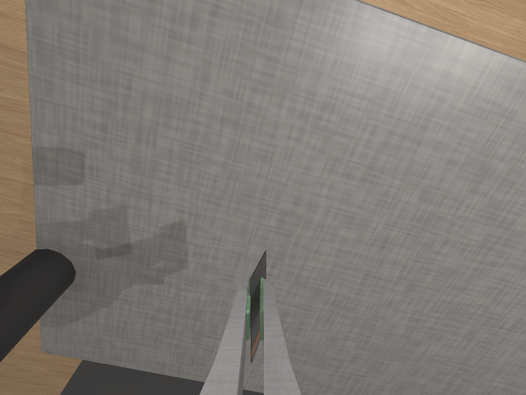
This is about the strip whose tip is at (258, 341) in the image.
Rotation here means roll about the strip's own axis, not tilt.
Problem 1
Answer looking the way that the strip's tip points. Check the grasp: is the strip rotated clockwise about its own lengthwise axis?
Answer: Yes

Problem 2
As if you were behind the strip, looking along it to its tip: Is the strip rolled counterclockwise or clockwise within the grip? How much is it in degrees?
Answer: Clockwise, 16°

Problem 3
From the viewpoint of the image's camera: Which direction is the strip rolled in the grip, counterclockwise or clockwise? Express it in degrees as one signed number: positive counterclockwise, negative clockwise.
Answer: -16

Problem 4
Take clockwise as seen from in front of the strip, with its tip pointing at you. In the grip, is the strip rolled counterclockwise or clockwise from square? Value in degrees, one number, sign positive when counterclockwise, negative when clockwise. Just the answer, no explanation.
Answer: 16
